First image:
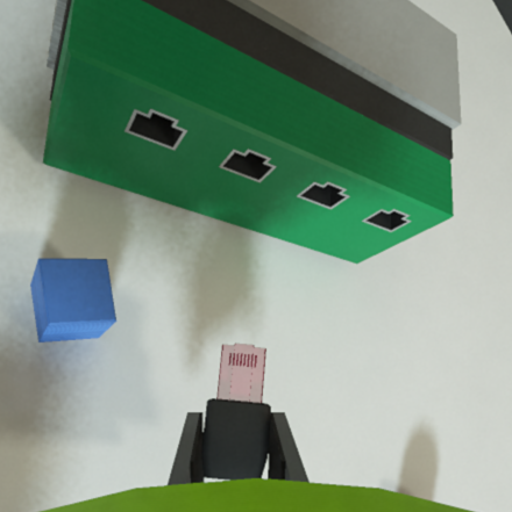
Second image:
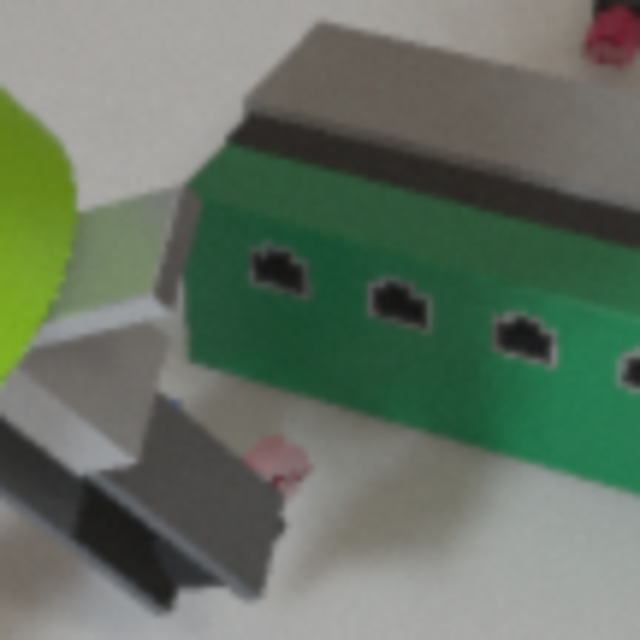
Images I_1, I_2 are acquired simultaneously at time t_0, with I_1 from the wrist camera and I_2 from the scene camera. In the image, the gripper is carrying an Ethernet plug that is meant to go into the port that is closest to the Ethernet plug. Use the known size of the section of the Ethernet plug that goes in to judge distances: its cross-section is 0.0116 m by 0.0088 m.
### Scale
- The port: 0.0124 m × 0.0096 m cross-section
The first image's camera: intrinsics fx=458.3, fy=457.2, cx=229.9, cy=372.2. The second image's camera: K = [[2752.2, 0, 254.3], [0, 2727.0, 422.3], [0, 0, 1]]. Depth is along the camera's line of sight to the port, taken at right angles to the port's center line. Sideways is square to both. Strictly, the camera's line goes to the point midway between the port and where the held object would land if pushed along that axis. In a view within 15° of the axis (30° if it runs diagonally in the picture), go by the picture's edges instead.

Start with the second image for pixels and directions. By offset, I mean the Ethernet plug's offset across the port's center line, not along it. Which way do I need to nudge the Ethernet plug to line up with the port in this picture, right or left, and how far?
Left, 1.3 mm

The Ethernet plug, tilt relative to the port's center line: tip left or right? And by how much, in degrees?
2.3° right

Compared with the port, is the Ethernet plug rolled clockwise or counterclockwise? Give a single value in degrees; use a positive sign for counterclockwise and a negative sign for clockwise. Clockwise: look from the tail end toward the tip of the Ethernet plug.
28.4

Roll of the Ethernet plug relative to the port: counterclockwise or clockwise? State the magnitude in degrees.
28.4° counterclockwise

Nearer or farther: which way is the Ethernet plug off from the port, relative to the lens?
Nearer

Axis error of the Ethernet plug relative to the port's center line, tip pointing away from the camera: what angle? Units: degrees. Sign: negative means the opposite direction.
-1.5

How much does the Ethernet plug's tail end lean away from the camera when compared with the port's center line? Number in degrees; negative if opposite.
1.5
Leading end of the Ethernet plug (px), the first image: (243, 349)
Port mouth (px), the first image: (247, 166)
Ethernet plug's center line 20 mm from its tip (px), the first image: (237, 423)
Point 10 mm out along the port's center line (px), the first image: (246, 198)
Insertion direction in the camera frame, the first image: [0.05, -0.98, 0.19]
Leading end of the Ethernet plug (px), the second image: (284, 458)
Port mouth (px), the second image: (399, 306)
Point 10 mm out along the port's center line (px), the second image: (378, 333)
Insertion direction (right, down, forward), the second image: [0.47, -0.57, 0.68]
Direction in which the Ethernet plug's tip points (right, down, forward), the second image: [0.51, -0.55, 0.66]
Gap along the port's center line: 5.40 cm
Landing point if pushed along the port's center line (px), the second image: (406, 308)
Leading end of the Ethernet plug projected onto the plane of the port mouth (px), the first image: (252, 168)

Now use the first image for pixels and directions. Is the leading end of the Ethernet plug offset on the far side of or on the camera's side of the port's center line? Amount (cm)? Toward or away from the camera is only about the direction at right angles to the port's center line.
0.07 cm to the far side

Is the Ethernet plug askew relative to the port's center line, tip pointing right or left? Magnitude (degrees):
2.5° right
